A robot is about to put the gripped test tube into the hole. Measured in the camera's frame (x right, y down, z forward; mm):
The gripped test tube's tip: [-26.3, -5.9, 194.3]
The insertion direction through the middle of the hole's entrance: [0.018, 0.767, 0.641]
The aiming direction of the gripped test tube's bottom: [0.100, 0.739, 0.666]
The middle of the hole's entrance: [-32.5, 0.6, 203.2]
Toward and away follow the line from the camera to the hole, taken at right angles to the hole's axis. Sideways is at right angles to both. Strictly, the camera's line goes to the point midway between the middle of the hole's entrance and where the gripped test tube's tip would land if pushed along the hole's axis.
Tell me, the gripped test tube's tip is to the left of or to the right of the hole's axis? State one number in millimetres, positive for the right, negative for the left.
6
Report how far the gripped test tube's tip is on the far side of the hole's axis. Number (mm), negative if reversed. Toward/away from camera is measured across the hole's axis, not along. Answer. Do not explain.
-4
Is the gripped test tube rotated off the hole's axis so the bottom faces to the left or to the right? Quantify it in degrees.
5 degrees right
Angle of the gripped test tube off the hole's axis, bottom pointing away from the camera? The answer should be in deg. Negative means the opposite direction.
1
